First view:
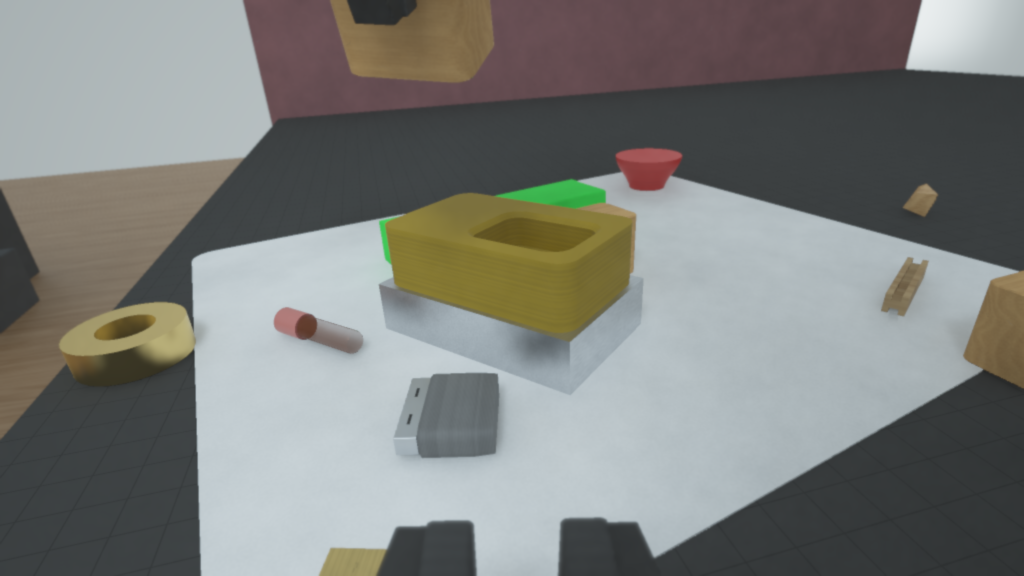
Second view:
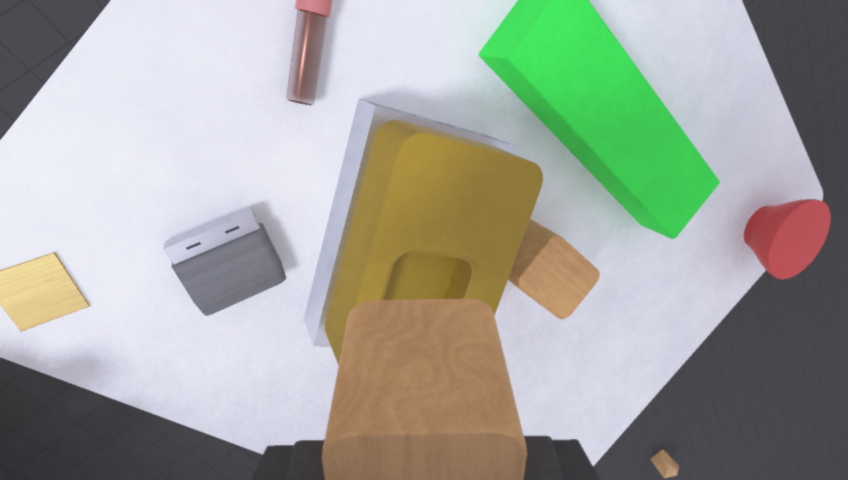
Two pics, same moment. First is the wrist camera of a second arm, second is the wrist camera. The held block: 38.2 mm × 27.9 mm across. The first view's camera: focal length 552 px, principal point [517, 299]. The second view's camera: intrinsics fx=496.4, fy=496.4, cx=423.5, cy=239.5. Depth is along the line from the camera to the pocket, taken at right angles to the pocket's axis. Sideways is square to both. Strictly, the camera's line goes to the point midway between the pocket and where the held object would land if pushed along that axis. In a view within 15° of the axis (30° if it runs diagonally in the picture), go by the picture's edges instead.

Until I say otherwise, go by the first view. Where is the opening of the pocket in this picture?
[533, 229]

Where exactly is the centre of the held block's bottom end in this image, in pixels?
[423, 57]

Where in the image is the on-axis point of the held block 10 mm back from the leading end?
[417, 23]

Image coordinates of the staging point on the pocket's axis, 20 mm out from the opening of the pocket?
[531, 176]

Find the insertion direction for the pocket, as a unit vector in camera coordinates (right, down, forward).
[0.05, 0.90, 0.44]

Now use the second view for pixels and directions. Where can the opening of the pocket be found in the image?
[424, 311]

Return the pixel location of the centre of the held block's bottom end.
[421, 376]

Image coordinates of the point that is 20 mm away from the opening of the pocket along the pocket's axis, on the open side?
[448, 342]

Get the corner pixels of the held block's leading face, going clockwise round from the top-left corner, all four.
[347, 301], [493, 298], [483, 438], [360, 441]

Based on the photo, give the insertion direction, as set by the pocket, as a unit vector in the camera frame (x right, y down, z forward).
[-0.38, -0.36, 0.85]

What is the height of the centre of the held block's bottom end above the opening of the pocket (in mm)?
61.1 mm

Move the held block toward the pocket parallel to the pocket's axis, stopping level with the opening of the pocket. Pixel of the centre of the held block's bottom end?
[347, 257]

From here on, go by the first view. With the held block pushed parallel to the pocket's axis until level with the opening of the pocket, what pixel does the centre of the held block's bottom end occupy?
[445, 249]

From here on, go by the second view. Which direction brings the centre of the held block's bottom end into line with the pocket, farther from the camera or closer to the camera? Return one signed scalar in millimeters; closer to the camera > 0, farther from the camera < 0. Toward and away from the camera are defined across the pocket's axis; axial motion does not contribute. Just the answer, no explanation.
-34.0

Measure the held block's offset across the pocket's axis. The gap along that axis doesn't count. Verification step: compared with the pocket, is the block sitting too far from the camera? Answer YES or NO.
NO

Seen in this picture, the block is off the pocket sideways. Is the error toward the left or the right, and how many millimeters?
Toward the left, 10.0 mm

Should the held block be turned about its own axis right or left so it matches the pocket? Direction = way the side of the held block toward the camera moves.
right

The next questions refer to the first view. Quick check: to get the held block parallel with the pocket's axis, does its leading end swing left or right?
left

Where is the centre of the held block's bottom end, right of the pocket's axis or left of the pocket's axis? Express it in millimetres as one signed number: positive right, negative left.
-32.3

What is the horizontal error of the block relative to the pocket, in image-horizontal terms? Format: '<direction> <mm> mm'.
left 32.3 mm
